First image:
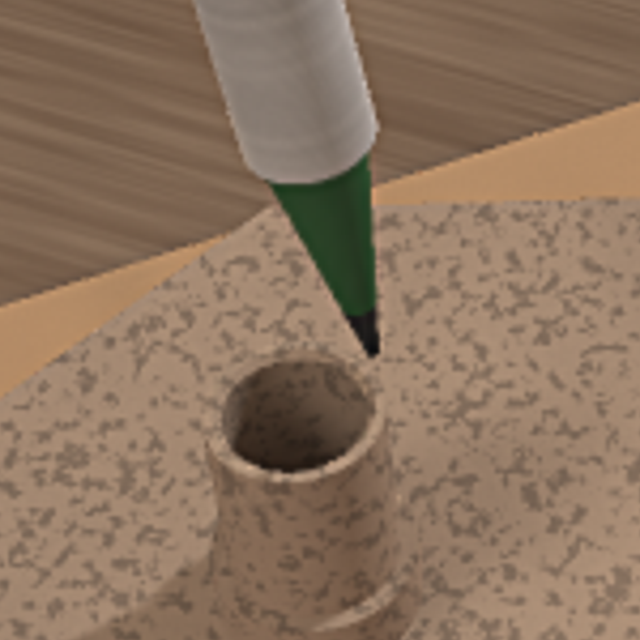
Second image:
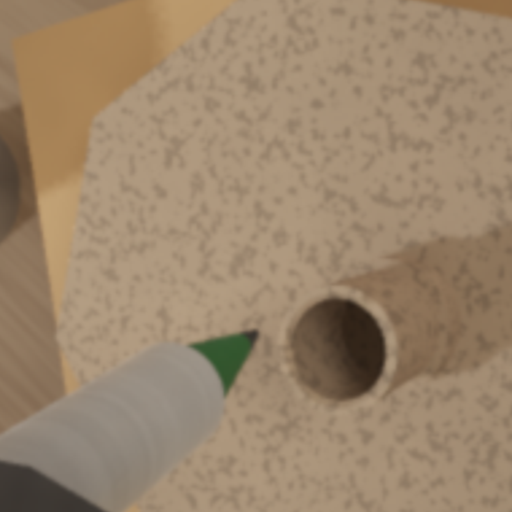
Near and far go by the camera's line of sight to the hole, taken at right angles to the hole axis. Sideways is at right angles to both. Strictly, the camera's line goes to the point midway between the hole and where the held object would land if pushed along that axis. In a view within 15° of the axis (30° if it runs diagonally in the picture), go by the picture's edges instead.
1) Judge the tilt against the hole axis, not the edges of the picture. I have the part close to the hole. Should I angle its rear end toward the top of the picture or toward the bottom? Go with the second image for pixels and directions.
Top
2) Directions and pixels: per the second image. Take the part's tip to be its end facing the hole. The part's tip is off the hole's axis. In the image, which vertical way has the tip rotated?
Up
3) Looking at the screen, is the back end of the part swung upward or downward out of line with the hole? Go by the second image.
downward
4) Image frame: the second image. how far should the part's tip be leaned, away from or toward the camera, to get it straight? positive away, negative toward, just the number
-3.5°
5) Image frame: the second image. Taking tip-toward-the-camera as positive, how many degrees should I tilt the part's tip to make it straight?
3.5 degrees
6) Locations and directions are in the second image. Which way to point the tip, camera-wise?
Toward the camera.
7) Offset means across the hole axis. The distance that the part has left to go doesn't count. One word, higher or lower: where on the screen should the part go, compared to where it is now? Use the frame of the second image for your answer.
lower
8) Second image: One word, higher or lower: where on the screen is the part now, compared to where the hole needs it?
higher
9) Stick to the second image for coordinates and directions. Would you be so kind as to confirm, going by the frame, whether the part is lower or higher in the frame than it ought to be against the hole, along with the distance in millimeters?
Higher, 7.4 mm
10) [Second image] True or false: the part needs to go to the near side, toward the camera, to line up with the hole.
True
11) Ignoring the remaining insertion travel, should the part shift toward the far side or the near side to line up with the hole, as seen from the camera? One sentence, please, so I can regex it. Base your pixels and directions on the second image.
It should shift toward the near side.
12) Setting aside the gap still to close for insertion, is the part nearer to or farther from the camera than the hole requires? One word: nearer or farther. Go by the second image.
farther
